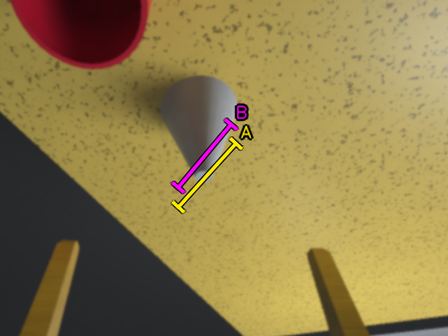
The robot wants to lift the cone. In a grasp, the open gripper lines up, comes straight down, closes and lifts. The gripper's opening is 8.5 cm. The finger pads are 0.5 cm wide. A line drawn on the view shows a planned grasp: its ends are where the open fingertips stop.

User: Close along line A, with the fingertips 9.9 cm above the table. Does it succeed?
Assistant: No
